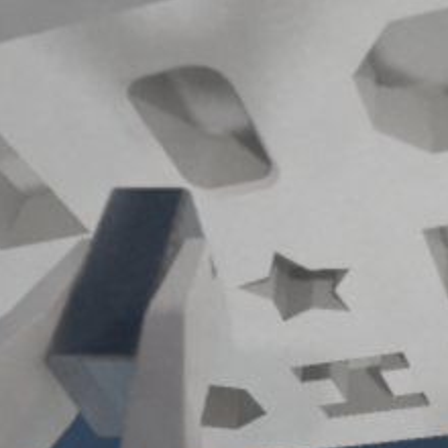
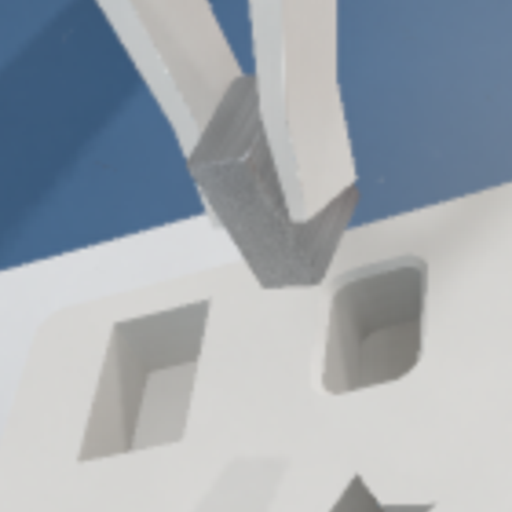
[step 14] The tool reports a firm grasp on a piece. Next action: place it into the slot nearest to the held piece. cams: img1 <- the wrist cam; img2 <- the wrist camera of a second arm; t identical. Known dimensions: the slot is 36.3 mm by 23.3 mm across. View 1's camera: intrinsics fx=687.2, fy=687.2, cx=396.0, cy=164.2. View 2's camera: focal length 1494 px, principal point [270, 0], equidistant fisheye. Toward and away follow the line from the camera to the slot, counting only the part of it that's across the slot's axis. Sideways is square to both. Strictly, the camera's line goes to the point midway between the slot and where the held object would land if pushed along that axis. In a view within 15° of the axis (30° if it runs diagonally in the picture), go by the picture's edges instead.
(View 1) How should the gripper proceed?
Twist the piece 15° counterclockwise, as seen from its rear end. Then push it straight in.

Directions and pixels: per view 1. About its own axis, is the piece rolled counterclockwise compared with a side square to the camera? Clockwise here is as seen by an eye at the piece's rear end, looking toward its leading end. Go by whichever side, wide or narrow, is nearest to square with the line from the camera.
yes

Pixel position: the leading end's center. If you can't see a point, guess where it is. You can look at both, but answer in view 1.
[167, 232]

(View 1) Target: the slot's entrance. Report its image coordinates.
[201, 138]

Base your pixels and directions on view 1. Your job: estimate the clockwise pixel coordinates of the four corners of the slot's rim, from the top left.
[113, 89], [212, 66], [278, 181], [192, 198]

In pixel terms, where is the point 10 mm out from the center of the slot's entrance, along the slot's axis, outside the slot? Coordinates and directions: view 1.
[192, 169]

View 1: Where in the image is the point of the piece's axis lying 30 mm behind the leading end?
[126, 368]

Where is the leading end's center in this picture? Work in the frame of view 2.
[312, 241]

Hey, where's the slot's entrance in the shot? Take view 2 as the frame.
[369, 322]

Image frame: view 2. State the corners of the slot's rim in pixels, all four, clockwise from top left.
[329, 280], [420, 255], [414, 369], [315, 393]

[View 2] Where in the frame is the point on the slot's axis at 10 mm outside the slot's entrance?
[352, 293]

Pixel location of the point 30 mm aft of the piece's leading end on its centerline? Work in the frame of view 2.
[252, 138]

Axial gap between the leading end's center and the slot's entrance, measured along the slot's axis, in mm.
27.3 mm

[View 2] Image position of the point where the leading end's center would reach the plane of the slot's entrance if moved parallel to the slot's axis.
[362, 325]

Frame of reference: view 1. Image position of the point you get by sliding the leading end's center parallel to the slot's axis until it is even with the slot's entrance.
[195, 141]
